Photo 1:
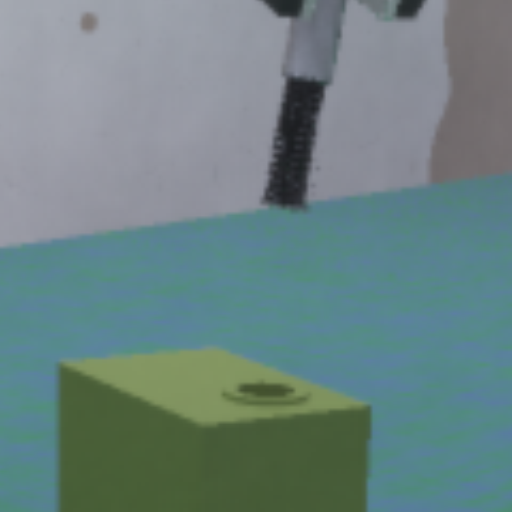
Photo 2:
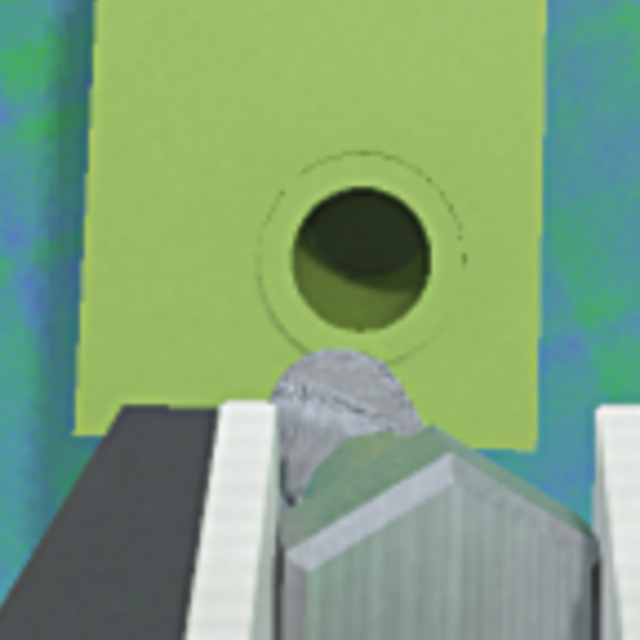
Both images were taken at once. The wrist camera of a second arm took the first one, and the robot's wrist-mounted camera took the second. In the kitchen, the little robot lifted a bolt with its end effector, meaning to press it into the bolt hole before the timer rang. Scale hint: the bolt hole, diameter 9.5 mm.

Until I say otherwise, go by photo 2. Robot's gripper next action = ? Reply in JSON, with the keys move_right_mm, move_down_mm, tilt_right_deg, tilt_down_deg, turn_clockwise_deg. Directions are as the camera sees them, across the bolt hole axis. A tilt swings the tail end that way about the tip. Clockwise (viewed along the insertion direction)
{"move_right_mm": 0.5, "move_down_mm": -4.0, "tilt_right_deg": -9, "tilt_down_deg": 0, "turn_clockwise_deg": 0}
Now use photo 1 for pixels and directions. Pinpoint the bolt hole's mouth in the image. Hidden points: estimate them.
(265, 389)
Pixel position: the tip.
(284, 208)
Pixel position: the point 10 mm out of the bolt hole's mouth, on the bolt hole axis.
(267, 326)
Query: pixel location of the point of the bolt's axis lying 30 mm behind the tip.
(319, 2)
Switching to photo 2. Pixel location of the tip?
(335, 420)
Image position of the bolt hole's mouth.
(361, 259)
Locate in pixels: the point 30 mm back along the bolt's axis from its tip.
(417, 593)
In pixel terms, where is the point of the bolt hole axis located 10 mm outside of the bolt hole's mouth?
(356, 284)
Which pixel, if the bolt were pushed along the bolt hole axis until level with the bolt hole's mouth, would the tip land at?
(354, 321)
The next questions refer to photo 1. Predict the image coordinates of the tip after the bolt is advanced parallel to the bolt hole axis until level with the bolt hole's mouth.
(277, 395)
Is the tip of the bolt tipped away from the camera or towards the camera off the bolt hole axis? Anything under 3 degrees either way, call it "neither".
towards
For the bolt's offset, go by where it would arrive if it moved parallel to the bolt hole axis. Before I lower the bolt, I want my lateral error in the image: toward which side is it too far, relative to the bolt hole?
The right.
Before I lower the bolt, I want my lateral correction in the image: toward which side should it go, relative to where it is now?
The left.
